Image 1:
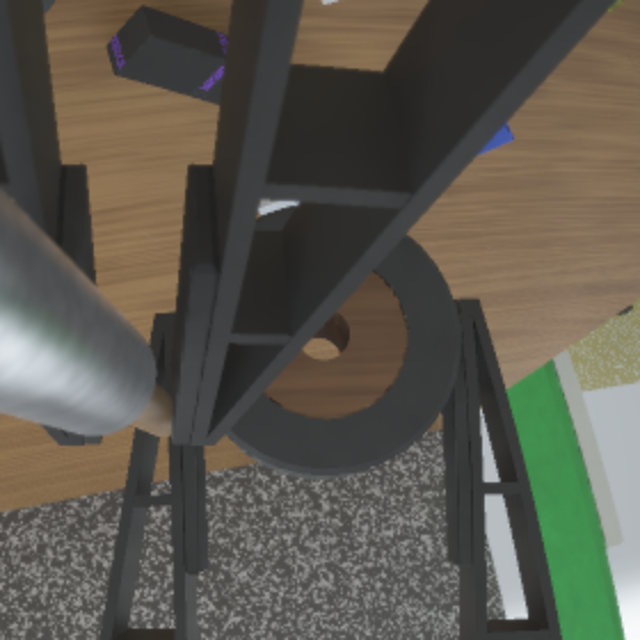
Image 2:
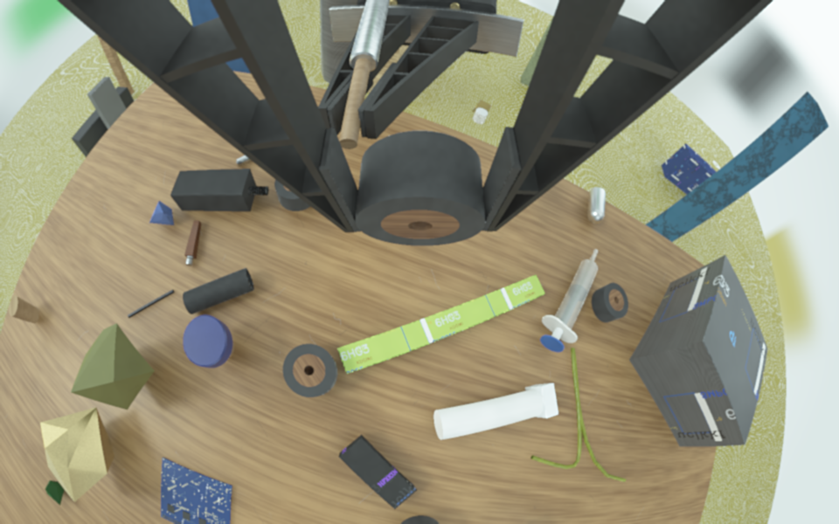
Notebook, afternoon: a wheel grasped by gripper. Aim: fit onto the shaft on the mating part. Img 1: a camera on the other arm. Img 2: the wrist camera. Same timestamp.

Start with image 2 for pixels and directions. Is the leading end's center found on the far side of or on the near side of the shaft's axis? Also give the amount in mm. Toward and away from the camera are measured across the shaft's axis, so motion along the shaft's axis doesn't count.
6.3 mm to the far side
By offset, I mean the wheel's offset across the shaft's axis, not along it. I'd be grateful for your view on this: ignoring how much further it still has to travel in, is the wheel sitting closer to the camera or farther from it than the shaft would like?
farther
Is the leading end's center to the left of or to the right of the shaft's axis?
Right
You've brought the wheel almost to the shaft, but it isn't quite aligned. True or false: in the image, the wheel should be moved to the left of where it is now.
True
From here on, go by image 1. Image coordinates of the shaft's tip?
[163, 415]
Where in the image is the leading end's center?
[323, 333]
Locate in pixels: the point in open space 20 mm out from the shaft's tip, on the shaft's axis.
[183, 428]
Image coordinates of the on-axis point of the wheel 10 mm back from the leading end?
[320, 348]
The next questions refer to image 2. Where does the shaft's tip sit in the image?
[348, 144]
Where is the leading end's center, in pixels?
[421, 165]
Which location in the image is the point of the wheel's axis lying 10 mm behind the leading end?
[420, 195]
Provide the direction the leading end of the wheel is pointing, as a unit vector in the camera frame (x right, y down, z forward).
[0.01, -0.97, 0.26]
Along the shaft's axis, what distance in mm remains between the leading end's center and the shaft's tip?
1.5 mm
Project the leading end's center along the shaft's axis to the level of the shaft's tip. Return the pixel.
[421, 161]
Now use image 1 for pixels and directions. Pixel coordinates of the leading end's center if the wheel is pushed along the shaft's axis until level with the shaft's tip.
[323, 331]
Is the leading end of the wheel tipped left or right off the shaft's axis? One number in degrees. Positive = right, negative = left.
-1
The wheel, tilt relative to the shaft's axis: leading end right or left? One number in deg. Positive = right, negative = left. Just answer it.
-1
